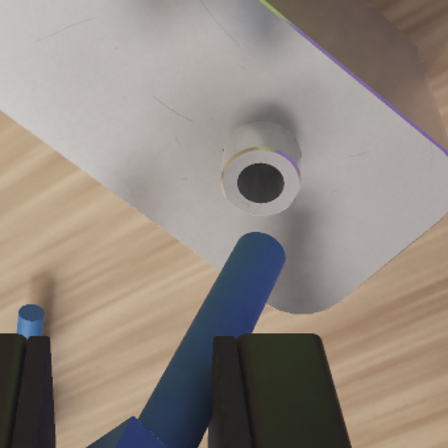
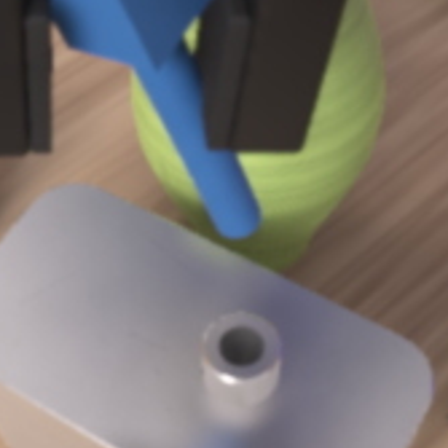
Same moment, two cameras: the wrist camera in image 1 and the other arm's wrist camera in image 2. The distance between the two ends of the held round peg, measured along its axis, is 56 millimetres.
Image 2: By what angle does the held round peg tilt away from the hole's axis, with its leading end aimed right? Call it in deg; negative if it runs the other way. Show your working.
Leading end at [238, 217]
30 mm back along its center line: [170, 76]
If it were straight, that would be at [238, 60]
The difference has a component of 68.7 px left
At about 9.01 px/mm, that's 68.7 / 9.01 = 7.6 mm
Its tail end leans asin(7.6 / 30) = 15° that way, so its leading end points right
Answer: 15

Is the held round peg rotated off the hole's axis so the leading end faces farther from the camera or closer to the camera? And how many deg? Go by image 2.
3 degrees farther

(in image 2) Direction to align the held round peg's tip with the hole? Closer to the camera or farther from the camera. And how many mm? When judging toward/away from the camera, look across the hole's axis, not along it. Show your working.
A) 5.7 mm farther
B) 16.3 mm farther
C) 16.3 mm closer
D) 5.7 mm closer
Image 2: leading end at [238, 217], hole at [241, 346]
Image 1: leading end at [260, 253], hole at [260, 183]
Let g be the gap along the axis, d the offset away from image 2's camera, and s the offset to the right in image 2
s ≈ -0.6 mm
In image 2 it looks 17.6 mm out along the axis: 0.46 g + 0.89 d = 17.6
In image 1 it looks 9.0 mm out along the axis: 0.51 g - 0.85 d + 0.14 s = 9.0
Solving: g = 27.3 mm, d = 5.7 mm
Answer: D
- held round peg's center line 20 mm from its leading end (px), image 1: [209, 352]
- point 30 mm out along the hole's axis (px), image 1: [255, 301]
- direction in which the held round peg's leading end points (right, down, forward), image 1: [0.39, -0.48, 0.79]
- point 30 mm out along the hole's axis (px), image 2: [242, 239]
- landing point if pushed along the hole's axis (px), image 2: [238, 315]
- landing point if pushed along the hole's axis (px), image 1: [264, 152]
